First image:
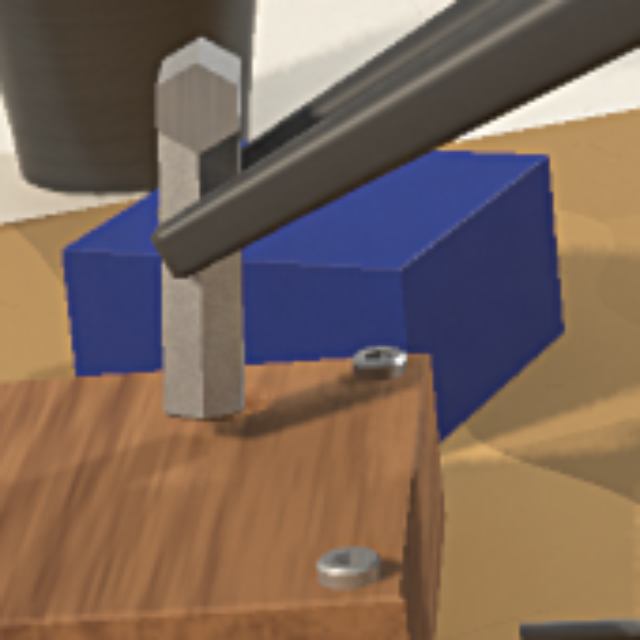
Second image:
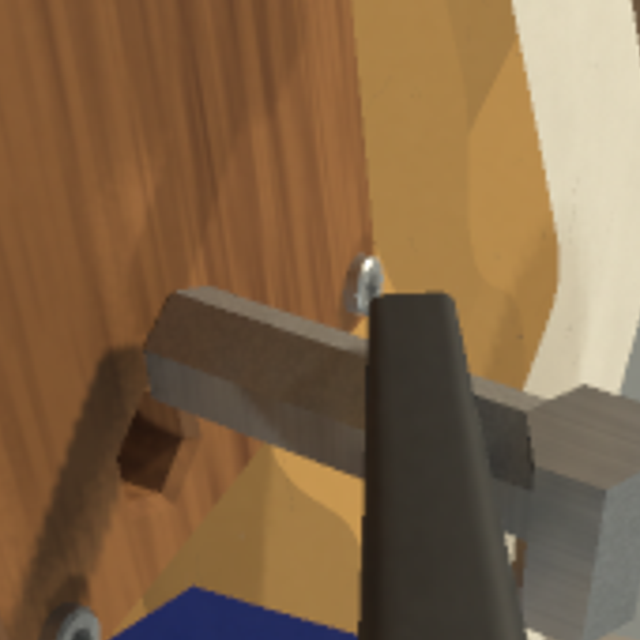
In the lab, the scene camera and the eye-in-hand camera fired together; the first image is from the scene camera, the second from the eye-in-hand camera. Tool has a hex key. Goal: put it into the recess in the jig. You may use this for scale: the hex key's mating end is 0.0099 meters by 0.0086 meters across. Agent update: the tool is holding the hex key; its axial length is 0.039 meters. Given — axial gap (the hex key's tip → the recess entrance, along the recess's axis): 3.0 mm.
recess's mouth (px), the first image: [223, 401]
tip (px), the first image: [204, 411]
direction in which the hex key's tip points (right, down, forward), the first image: [0.02, 1.00, 0.07]
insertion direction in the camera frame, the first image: [0.09, 0.98, 0.16]
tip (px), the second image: [174, 339]
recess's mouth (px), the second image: [161, 447]
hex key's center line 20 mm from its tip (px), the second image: [403, 421]
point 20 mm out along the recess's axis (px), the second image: [380, 502]
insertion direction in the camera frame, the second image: [-0.89, -0.16, 0.43]
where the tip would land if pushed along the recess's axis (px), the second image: [141, 332]
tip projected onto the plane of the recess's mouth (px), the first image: [207, 437]

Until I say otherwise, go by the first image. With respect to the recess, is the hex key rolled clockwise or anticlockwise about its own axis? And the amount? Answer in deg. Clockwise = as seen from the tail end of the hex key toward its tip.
4° anticlockwise

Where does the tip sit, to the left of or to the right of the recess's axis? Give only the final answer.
left

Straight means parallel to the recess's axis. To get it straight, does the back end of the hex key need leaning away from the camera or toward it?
Toward the camera

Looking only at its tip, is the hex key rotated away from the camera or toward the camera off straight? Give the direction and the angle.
Toward the camera, 5°

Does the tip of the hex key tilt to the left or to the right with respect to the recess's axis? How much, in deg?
5° left

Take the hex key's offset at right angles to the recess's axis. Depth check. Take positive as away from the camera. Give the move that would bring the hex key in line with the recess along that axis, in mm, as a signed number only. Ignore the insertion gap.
+11

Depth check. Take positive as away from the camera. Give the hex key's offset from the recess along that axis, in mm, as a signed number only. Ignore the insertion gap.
-11
